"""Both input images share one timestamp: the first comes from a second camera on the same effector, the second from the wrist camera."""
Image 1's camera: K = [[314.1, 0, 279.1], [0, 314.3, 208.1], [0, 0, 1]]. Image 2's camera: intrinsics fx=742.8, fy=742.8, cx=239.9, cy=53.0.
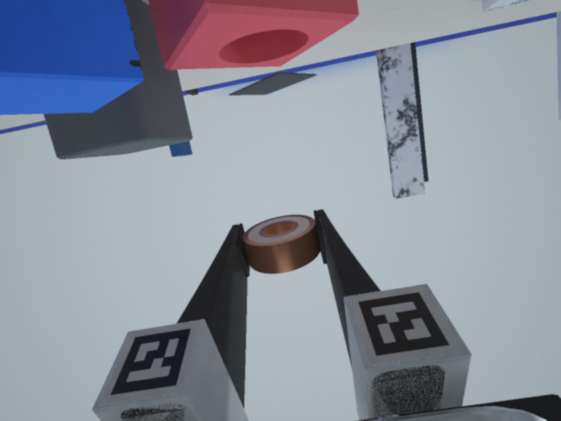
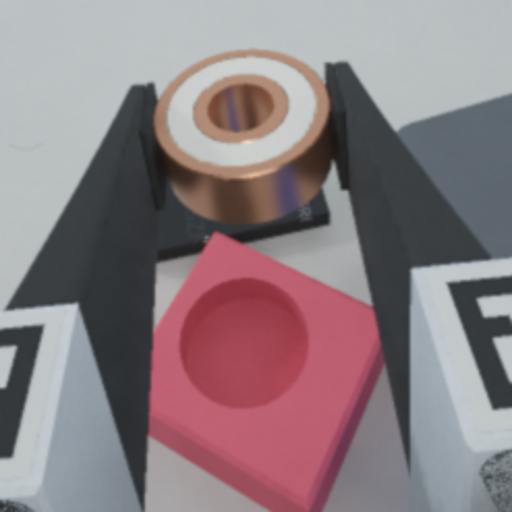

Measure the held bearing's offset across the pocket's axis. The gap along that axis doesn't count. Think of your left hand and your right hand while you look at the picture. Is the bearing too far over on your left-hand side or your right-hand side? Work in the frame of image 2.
It's too far over on the right-hand side.

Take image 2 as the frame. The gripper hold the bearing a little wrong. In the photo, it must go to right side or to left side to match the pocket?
Left side

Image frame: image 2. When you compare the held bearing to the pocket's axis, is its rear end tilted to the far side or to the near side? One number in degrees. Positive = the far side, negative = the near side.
7

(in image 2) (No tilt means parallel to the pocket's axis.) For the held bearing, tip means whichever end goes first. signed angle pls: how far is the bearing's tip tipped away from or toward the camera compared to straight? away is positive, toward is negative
-7°

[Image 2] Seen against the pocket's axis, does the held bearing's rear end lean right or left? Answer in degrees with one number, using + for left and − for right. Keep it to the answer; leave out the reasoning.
1

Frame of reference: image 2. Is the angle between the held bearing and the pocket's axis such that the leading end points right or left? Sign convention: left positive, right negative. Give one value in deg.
-1

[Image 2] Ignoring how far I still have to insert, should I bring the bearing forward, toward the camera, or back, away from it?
I should bring it forward.

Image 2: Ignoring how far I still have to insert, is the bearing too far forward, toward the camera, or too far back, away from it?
It's too far back.

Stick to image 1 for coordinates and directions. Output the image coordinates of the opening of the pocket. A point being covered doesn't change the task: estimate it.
(263, 48)

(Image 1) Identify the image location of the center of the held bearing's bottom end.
(278, 228)

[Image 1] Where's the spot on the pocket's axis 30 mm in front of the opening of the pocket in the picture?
(280, 141)

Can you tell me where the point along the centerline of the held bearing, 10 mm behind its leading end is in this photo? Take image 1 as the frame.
(284, 251)

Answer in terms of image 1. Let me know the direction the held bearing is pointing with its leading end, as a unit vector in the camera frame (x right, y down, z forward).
[-0.22, -0.93, -0.30]

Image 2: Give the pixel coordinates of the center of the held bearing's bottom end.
(249, 154)

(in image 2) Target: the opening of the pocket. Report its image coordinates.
(243, 339)

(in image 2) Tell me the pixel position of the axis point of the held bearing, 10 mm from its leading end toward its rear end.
(241, 113)

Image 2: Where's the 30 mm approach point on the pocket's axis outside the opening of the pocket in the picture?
(231, 282)

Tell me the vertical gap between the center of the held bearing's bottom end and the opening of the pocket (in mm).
62.2 mm

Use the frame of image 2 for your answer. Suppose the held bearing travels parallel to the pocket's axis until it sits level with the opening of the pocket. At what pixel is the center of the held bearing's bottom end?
(270, 303)

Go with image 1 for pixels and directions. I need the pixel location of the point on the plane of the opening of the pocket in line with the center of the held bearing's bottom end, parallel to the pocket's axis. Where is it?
(246, 59)

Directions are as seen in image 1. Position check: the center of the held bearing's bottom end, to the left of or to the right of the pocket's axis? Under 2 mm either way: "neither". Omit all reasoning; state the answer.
left

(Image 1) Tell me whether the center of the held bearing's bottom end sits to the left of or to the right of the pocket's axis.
left
